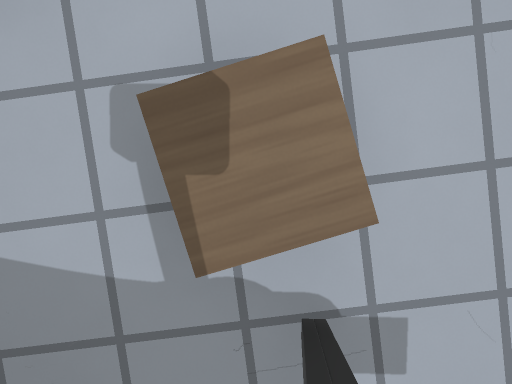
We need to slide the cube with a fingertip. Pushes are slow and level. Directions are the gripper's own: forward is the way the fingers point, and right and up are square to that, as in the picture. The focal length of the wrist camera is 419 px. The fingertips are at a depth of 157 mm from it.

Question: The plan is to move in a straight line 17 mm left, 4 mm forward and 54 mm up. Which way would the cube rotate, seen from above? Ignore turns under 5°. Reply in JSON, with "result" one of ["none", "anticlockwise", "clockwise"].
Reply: {"result": "none"}

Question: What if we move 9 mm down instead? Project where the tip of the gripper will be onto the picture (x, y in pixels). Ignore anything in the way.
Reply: [312, 347]
